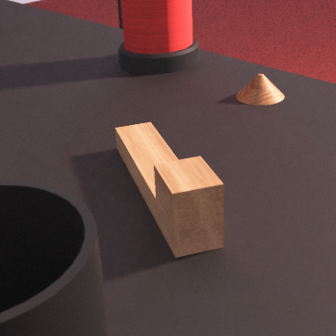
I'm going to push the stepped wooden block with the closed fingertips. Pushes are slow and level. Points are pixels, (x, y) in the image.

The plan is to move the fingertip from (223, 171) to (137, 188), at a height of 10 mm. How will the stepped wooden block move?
It slides, and turns counterclockwise by about 35° (seen from above).
